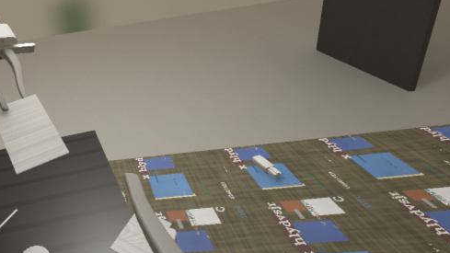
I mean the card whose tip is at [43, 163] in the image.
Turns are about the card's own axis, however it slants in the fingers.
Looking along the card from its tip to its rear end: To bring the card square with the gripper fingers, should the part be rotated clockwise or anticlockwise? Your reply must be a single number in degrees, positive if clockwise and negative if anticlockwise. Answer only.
13.5

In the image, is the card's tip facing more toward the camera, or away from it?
Toward

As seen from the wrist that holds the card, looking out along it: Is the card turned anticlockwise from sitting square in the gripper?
No

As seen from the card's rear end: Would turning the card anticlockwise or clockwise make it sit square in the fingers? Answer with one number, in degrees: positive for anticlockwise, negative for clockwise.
13.5

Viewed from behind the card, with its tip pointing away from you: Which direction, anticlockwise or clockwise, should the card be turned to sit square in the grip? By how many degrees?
13.5 degrees anticlockwise
